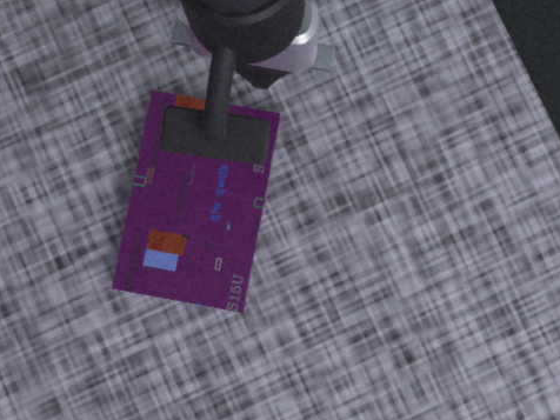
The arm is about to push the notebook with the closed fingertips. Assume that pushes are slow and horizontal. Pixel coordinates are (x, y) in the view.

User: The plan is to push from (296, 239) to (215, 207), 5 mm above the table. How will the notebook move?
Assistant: It slides along with almost no turn.
